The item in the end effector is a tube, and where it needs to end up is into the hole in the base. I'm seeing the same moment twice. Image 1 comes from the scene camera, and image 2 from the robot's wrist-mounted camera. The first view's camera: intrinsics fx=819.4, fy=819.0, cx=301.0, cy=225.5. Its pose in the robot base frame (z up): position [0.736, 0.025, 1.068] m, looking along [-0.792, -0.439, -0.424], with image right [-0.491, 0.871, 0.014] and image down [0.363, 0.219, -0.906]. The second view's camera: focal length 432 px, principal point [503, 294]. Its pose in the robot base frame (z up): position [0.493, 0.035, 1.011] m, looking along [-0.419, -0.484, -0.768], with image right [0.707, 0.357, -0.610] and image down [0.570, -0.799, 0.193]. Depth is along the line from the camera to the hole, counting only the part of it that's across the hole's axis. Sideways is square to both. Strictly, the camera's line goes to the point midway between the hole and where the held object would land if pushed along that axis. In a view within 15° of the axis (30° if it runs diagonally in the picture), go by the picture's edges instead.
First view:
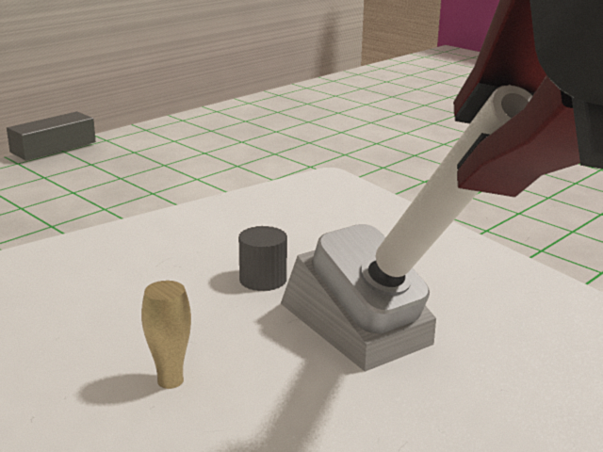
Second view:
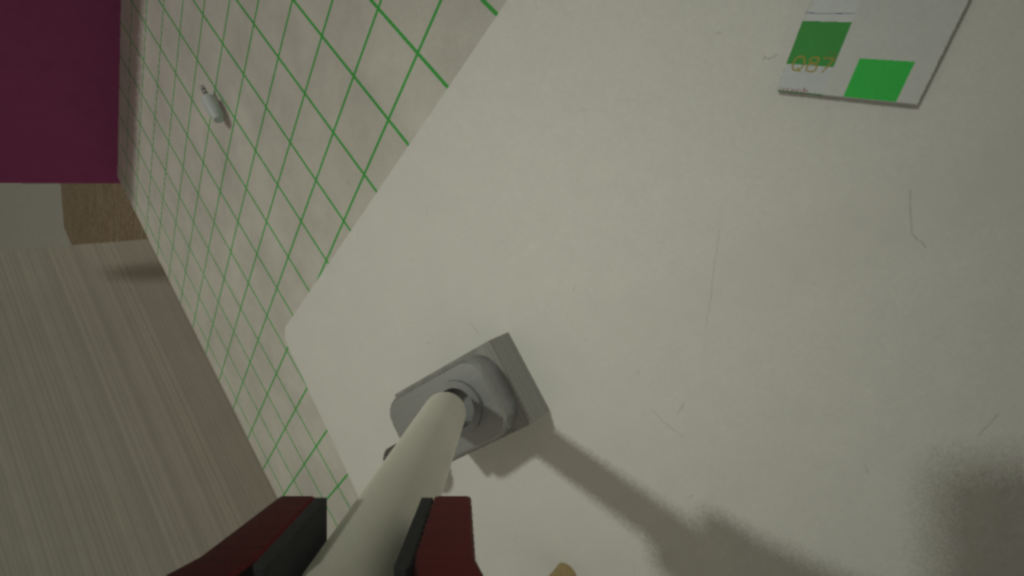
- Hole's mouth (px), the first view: [386, 273]
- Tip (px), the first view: [394, 258]
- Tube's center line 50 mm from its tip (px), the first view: [435, 207]
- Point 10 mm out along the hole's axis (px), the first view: [392, 257]
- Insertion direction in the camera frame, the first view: [-0.20, 0.73, 0.65]
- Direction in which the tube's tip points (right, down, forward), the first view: [-0.23, 0.44, 0.87]
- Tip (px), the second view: [444, 413]
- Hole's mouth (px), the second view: [455, 408]
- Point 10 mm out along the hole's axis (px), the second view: [443, 415]
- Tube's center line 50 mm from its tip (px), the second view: [421, 460]
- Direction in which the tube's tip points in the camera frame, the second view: [0.00, 0.00, 1.00]
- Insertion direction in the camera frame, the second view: [0.36, -0.03, 0.93]
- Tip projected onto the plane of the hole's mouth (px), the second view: [455, 406]
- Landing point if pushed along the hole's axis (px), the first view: [388, 273]

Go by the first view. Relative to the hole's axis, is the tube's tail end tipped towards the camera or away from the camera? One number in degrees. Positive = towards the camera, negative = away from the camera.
19

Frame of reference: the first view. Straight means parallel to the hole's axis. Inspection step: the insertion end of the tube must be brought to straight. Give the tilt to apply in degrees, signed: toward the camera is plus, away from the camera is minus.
19°

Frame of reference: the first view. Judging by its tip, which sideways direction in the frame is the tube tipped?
Left

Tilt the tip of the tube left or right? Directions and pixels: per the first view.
Right

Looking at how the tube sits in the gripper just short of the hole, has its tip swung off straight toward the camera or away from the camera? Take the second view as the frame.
Its tip has swung 19° away from the camera.

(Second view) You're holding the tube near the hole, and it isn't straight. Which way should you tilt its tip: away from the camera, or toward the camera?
toward

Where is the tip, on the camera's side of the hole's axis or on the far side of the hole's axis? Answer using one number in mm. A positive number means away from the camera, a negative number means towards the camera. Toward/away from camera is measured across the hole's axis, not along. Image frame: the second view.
-0.4

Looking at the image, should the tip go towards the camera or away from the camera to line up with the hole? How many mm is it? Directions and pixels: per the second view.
Away, 0.4 mm
